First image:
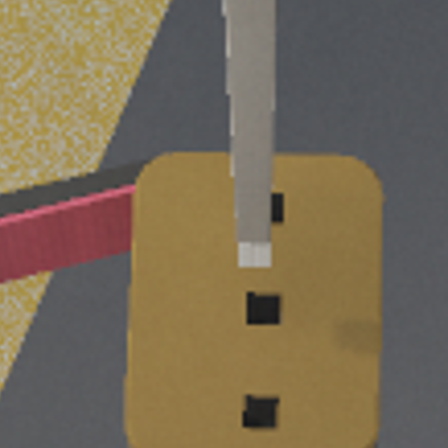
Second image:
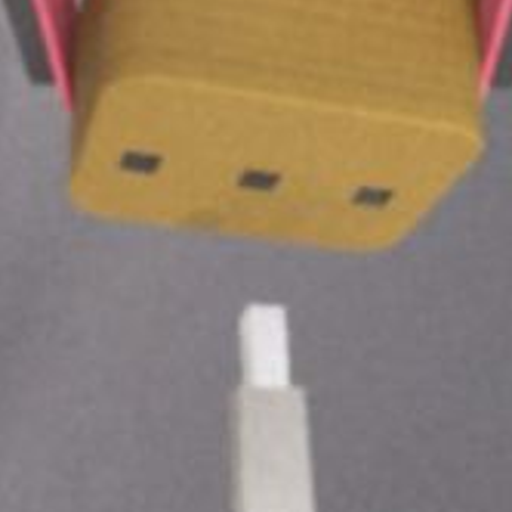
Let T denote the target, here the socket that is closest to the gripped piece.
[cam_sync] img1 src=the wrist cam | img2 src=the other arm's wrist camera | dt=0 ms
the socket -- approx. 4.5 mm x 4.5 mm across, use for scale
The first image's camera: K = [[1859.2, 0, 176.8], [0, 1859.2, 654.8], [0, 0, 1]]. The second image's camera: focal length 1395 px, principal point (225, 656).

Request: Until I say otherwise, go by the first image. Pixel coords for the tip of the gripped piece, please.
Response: (254, 253)
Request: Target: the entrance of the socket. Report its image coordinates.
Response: (263, 309)
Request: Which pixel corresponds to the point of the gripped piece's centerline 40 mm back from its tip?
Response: (252, 60)
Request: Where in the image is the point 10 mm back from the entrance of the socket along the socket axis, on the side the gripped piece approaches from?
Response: (264, 277)
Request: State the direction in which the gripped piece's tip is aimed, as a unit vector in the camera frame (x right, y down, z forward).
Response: [0.04, 0.28, 0.96]
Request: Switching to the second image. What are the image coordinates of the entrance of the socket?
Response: (258, 180)
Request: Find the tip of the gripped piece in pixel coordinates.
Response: (261, 312)
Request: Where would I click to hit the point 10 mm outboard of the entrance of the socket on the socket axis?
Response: (257, 261)
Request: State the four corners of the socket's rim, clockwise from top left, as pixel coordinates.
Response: (245, 168), (282, 174), (271, 191), (235, 186)
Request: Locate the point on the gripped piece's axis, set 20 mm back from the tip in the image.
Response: (271, 483)
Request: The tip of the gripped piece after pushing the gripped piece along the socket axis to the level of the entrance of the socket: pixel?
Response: (263, 175)
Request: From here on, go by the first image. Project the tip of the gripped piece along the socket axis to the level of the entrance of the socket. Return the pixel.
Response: (253, 307)
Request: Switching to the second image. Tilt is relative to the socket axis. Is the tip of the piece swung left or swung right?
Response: It's swung left.
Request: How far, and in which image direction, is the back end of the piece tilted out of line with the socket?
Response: 4° to the right
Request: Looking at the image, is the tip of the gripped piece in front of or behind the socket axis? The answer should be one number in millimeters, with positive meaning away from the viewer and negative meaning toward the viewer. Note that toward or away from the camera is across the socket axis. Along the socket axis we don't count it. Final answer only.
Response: -1.2
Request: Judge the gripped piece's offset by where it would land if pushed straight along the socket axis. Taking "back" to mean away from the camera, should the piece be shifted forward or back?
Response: back
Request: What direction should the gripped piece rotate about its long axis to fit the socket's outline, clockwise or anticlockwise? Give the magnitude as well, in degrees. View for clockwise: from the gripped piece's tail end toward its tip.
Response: Unclear from this view: probably between 20° clockwise and 12° anticlockwise. A closer look or another angle would help.
